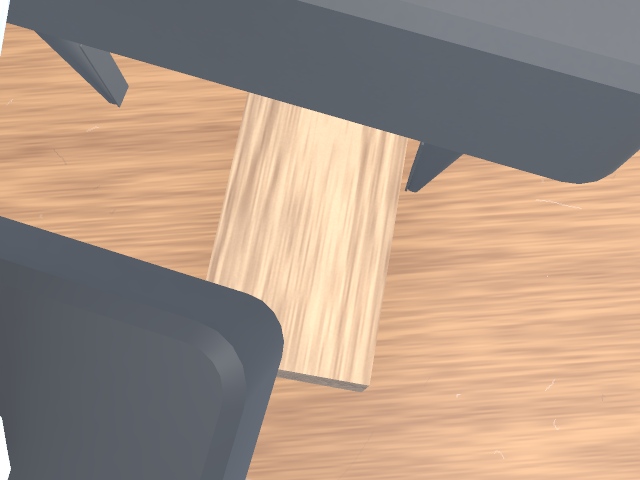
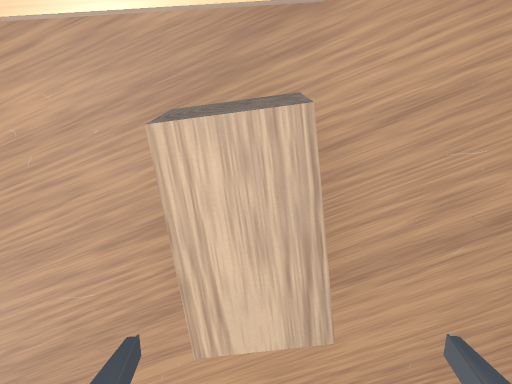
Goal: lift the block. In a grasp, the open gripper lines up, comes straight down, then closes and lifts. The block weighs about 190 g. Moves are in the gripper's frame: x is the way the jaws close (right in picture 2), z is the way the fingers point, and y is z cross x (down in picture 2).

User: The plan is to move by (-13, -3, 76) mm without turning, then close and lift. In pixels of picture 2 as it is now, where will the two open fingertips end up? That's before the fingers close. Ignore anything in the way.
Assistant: (156, 228) and (344, 228)

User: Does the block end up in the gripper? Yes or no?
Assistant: Yes

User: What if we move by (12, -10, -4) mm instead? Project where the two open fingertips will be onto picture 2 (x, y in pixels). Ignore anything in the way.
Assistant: (179, 322) and (503, 321)

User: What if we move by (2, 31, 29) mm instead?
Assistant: (173, 366) and (403, 366)

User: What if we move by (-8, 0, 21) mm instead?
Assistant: (134, 302) and (392, 301)

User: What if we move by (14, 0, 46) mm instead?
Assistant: (208, 266) and (428, 266)

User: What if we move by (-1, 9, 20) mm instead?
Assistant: (156, 327) and (413, 327)

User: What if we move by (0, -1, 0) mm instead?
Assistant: (140, 341) and (445, 340)

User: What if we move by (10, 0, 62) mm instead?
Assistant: (203, 248) and (404, 248)
